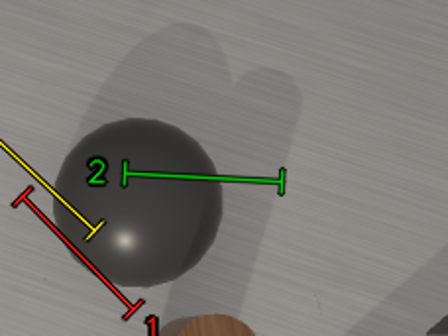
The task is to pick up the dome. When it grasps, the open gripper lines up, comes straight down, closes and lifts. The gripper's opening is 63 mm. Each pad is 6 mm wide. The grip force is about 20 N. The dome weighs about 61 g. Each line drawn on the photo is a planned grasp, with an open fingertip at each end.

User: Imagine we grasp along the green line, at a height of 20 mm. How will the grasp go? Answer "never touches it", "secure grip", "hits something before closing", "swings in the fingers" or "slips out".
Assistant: hits something before closing
